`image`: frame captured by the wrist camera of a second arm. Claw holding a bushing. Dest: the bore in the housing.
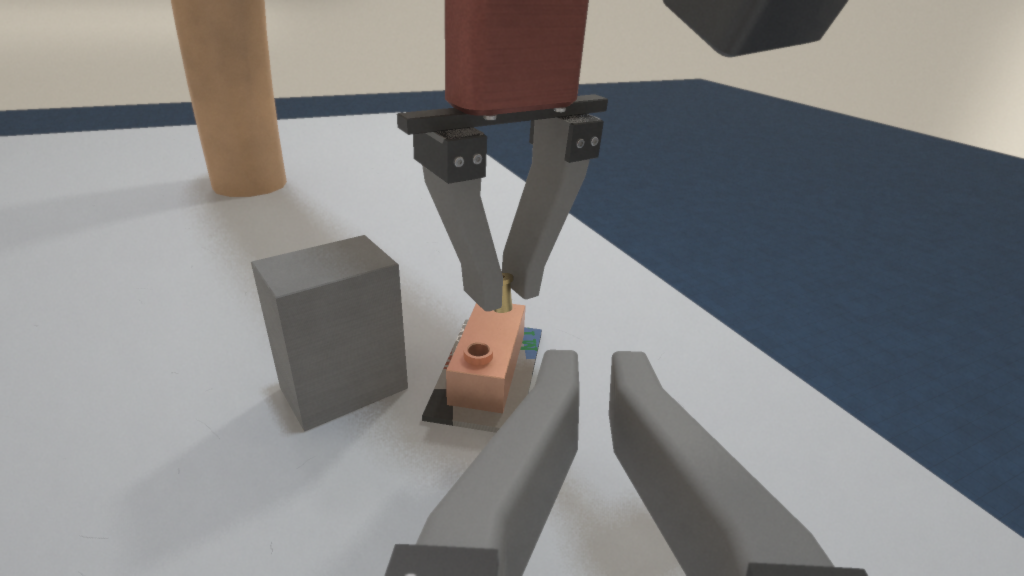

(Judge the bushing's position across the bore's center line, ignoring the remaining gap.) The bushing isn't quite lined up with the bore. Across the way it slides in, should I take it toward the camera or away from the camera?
away

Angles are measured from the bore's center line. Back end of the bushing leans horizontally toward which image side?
Left

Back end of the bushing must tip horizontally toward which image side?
Right

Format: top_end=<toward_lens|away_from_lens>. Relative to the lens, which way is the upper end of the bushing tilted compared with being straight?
top_end=away_from_lens

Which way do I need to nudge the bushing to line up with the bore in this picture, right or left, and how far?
Left, 12.5 mm
